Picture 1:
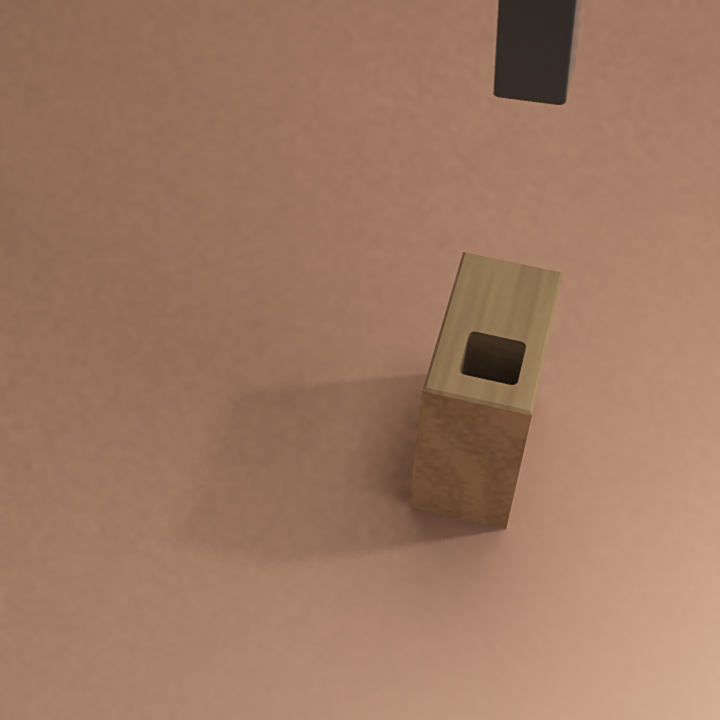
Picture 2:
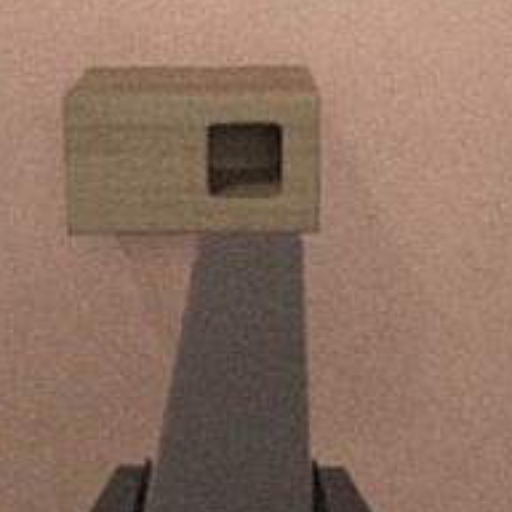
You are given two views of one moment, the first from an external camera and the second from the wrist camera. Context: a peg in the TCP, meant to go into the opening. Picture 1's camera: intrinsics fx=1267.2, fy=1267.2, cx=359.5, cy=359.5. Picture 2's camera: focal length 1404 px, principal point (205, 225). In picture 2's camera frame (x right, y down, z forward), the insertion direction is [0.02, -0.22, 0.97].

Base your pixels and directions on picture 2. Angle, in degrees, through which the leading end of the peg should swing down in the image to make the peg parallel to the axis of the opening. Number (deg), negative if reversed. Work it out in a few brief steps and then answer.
Leading end at (250, 282)
50 mm back along its center line: (237, 445)
If it were straight, that would be at (255, 410)
The difference has a component of 35.6 px down in the image
At about 9.2 px/mm, that's 35.6 / 9.2 = 3.9 mm
Its tail end leans asin(3.9 / 50) = 4° that way, so its leading end points up in the image
So: +4
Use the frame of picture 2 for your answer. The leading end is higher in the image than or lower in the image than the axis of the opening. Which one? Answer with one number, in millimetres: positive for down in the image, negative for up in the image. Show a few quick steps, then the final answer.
Leading end at (250, 282), opening at (244, 160)
Gap along the axis ≈ 85.6 mm
Pushed straight in, it lands at (245, 168)
Its miss has a component of 7.8 px down in the image
Scale that way ≈ 5.03 px/mm
Offset = 7.8 / 5.03 = 1.6 mm
So: +1.6
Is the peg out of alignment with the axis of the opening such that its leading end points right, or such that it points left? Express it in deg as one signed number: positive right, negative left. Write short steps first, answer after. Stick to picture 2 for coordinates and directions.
Leading end at (250, 282)
50 mm back along its center line: (237, 445)
If it were straight, that would be at (255, 410)
The difference has a component of 17.5 px left
At about 9.7 px/mm, that's 17.5 / 9.7 = 1.8 mm
Its tail end leans asin(1.8 / 50) = 2° that way, so its leading end points right
So: +2
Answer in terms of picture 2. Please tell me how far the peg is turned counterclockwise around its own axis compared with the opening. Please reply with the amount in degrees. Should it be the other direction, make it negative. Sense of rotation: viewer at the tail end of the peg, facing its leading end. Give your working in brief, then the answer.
Across its leading end, its midline runs from (197, 281) to (303, 283)
Matched to the opening, that would run from (197, 282) to (303, 282)
So it's rolled about 1° clockwise
So: -1
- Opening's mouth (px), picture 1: (492, 357)
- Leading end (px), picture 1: (534, 80)
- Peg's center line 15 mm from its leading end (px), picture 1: (539, 14)
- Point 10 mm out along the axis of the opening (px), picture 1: (497, 331)
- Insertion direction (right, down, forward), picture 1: [-0.03, 0.65, 0.76]
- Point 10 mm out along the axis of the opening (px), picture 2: (245, 169)
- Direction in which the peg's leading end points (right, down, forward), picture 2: [0.06, -0.30, 0.95]
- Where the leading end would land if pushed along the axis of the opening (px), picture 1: (486, 356)
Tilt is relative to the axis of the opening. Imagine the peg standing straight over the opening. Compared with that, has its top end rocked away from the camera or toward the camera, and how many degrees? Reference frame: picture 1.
Away from the camera, 2 degrees.
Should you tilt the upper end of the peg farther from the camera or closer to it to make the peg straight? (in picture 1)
closer
